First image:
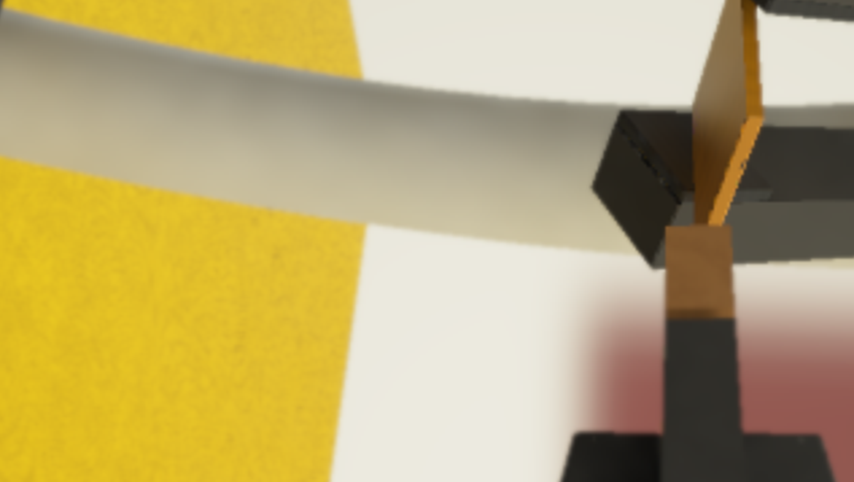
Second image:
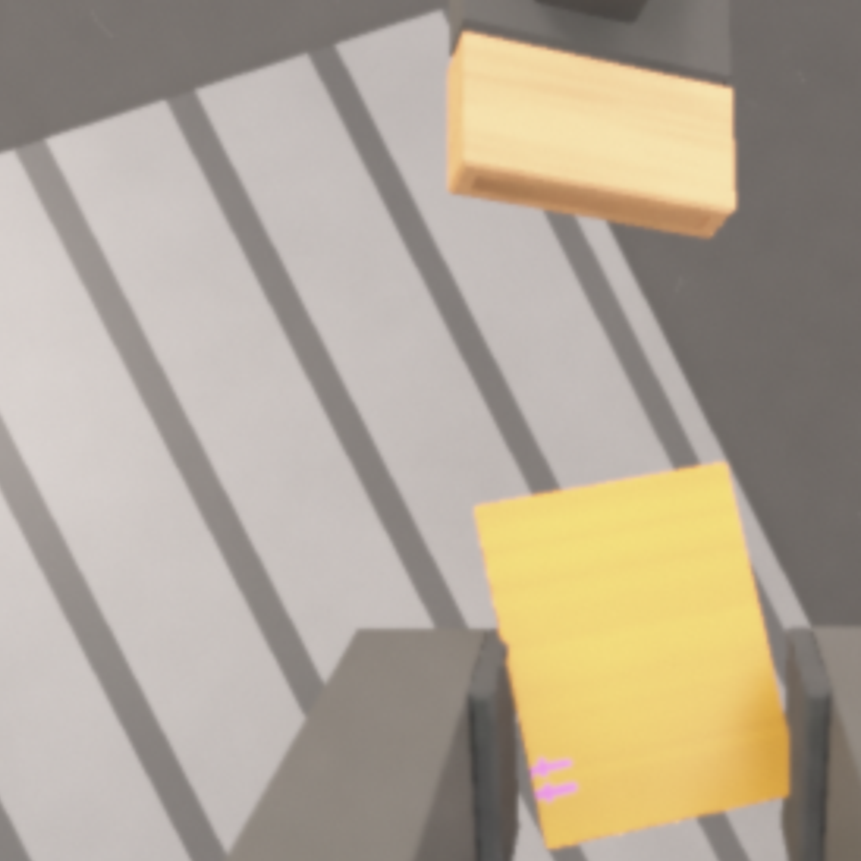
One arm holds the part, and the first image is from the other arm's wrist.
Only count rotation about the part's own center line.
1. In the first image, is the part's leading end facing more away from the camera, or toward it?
toward

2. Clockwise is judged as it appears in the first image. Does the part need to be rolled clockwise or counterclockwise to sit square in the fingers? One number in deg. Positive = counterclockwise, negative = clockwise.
-8

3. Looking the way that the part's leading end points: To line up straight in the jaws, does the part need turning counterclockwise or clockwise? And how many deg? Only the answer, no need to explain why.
8 degrees counterclockwise

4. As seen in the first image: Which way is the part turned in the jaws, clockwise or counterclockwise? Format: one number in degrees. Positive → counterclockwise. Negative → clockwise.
+8
